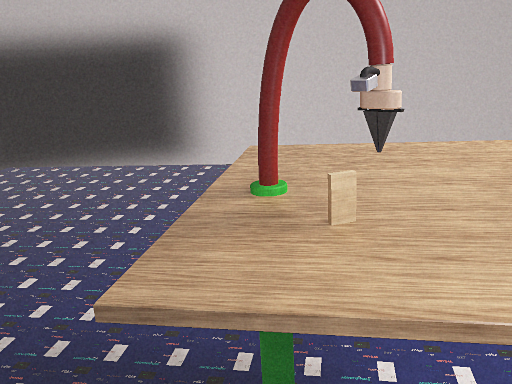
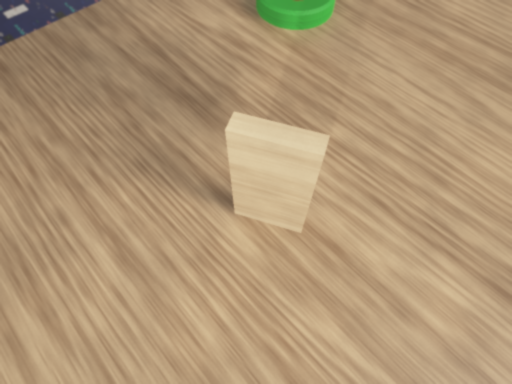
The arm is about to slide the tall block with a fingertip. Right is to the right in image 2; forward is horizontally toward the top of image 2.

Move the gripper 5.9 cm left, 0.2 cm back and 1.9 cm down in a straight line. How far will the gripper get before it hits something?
All the way
